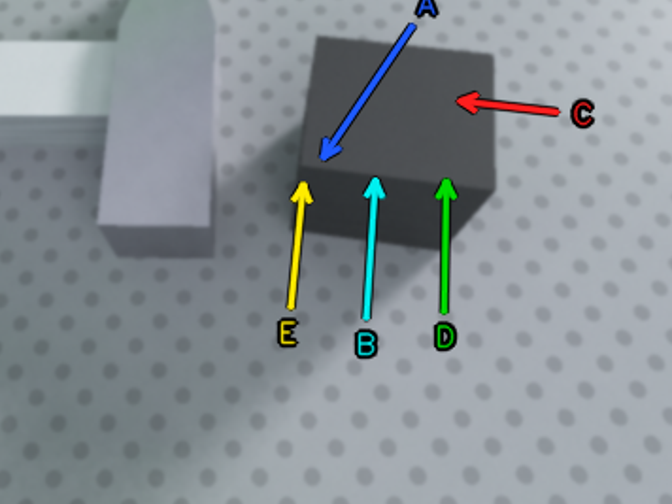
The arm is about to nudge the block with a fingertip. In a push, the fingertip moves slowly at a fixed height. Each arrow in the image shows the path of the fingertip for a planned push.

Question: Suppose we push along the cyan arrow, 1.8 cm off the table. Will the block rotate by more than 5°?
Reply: No
